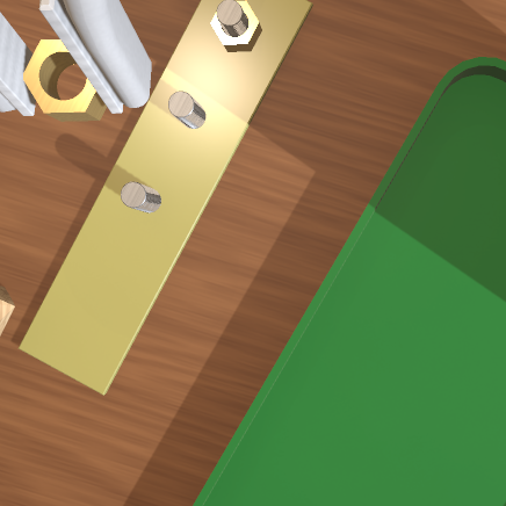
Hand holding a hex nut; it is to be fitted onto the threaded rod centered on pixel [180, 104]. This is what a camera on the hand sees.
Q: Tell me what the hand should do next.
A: Move the hex nut 0.015 m toward the top of the picture. Then slide it straight on.
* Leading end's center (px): (79, 87)
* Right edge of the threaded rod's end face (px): (193, 104)
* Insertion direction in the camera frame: [0.02, -0.05, 1.00]
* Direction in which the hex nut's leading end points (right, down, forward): [0.02, -0.05, 1.00]
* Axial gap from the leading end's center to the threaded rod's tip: 0.069 m
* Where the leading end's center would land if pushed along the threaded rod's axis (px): (182, 155)
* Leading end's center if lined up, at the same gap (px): (76, 5)
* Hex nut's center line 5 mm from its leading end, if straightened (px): (67, 78)
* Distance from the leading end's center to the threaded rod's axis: 0.015 m
